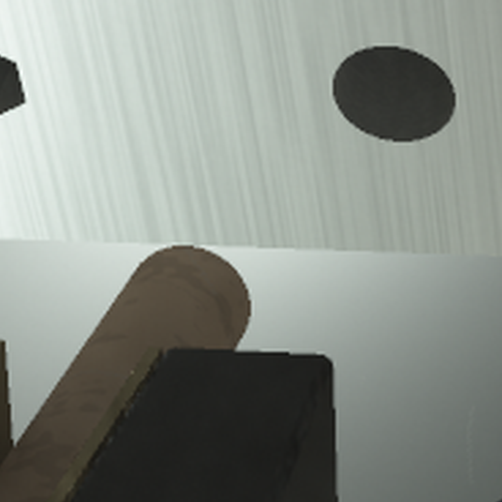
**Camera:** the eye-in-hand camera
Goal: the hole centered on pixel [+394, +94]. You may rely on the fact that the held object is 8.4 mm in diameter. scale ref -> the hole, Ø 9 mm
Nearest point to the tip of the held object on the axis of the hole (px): [343, 297]

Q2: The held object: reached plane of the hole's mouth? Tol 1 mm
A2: No
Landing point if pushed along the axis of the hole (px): [251, 100]
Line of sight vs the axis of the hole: 41°
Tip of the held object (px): [189, 303]
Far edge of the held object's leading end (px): [172, 355]

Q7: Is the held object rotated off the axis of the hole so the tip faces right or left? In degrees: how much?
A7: 6° right

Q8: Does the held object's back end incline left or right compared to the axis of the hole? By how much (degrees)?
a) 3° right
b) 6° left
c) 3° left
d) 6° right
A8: b
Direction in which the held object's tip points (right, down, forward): [0.06, -0.38, 0.92]
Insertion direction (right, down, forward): [0.07, -0.68, 0.73]

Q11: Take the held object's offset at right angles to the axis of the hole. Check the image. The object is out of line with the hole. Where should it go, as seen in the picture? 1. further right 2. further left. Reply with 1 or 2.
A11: 1

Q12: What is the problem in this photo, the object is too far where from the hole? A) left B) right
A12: A

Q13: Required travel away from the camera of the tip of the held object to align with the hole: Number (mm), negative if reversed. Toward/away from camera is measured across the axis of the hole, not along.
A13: -4.4
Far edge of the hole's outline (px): [380, 138]
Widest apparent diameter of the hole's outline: 125 px
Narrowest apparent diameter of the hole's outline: 93 px

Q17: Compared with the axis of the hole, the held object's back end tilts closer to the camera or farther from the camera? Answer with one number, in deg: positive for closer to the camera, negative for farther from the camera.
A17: 20

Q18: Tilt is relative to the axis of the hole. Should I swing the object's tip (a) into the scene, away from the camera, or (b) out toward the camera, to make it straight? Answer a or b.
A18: b
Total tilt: 21°
